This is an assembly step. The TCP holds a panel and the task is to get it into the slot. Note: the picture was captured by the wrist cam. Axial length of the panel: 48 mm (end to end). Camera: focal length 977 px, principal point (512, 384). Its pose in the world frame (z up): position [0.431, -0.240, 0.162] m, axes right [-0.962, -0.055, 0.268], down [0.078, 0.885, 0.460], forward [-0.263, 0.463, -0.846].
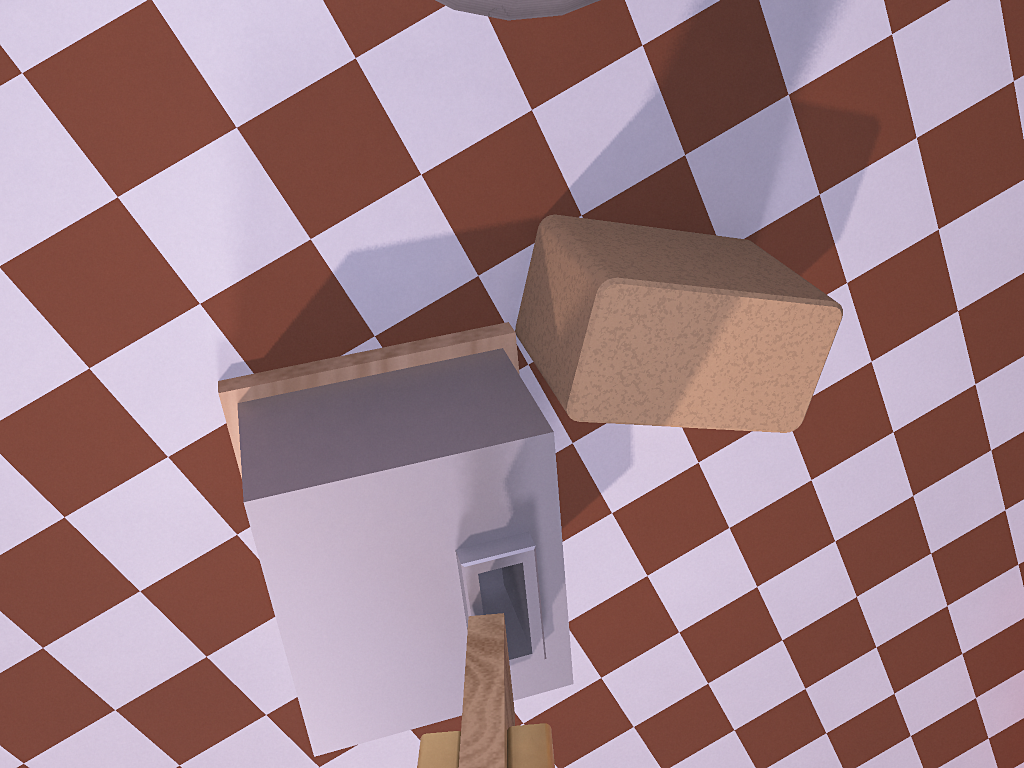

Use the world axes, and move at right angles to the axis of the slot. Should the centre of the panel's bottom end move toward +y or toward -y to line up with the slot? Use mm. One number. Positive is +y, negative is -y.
-6.6
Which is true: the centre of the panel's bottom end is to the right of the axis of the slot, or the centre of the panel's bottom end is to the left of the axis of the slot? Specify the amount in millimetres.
5.1 mm left
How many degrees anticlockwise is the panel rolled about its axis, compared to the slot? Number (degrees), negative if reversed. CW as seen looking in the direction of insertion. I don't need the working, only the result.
-1
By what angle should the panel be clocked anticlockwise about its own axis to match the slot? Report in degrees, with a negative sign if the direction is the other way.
1
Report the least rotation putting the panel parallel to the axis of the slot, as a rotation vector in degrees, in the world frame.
[-11, -15, 0]
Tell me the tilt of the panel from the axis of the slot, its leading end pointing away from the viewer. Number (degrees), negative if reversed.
16
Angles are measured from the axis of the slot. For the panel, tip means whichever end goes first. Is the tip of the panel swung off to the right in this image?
Yes.
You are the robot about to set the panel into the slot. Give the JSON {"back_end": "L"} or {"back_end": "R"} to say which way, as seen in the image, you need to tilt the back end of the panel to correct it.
{"back_end": "R"}
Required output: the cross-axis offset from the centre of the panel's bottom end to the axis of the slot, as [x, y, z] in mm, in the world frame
[-3.2, -6.6, 0.0]
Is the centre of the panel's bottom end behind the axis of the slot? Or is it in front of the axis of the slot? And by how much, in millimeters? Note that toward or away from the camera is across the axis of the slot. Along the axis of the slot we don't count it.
5.3 mm behind
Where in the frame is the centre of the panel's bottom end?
(492, 664)
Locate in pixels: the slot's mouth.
(506, 615)
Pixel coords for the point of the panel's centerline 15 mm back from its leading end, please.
(491, 719)
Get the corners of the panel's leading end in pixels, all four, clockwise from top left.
(468, 615), (504, 612), (514, 710), (480, 713)
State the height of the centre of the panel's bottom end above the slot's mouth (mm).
4.0
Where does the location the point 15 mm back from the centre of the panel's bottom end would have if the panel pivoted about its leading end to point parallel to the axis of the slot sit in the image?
(516, 732)
